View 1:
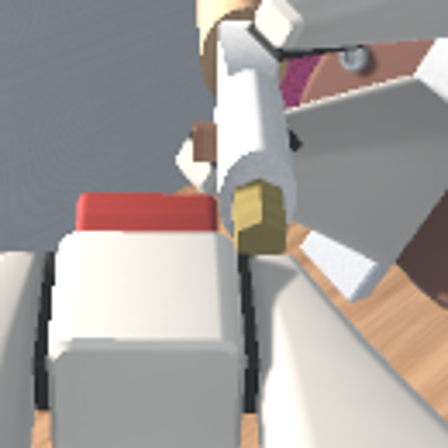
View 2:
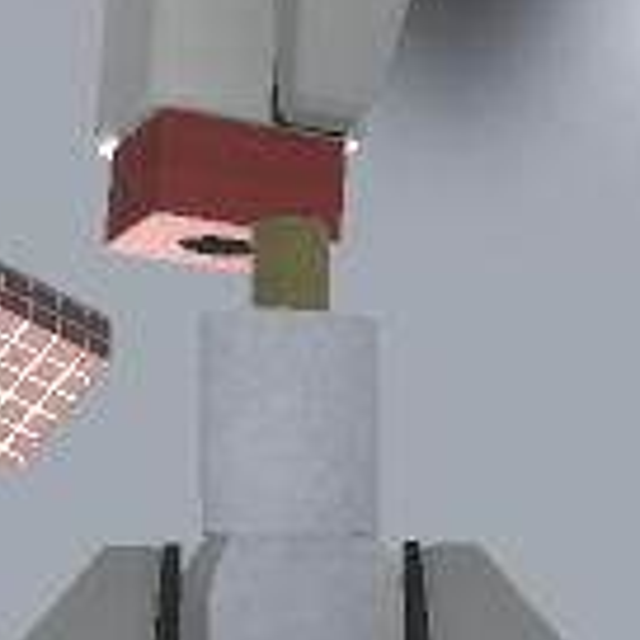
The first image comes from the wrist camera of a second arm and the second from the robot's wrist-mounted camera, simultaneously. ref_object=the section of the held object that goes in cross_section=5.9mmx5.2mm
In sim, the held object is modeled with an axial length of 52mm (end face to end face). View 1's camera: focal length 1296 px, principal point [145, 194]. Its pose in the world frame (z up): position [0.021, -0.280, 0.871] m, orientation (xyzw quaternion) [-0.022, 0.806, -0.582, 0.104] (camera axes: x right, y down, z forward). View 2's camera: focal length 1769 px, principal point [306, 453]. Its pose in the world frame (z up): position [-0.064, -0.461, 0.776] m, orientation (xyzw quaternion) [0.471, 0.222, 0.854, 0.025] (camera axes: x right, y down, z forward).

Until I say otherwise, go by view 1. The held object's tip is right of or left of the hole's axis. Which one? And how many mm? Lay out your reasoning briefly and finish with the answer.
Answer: Leading end at [261, 242], hole at [147, 253]
Gap along the axis ≈ 0.6 mm
Pushed straight in, it lands at [261, 245]
Its miss has a component of 114.7 px right
Scale that way ≈ 9.84 px/mm
Offset = 114.7 / 9.84 = 11.7 mm
Answer: 11.7 mm right
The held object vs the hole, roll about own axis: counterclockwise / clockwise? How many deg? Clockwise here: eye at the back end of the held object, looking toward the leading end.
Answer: 1 deg clockwise
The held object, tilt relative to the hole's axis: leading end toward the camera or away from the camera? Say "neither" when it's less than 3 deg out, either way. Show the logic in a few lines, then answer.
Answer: Leading end at [261, 242]
30 mm back along its center line: [246, 76]
If it were straight, that would be at [244, 93]
The difference has a component of 16.6 px toward the camera
At about 7.22 px/mm, that's 16.6 / 7.22 = 2.3 mm
Its back end leans asin(2.3 / 30) = 4° that way, so its leading end points away from the camera
Answer: Away
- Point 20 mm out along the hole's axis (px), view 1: [148, 147]
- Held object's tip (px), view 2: [290, 225]
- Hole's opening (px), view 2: [219, 246]
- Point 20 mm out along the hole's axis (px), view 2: [199, 508]
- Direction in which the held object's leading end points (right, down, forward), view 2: [0.00, -1.00, 0.09]
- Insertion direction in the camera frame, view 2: [0.07, -0.99, 0.12]
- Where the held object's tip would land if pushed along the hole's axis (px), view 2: [290, 217]
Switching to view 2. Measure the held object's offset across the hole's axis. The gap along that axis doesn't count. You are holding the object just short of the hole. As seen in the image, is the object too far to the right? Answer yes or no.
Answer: Yes
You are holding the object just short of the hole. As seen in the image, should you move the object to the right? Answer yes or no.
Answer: No
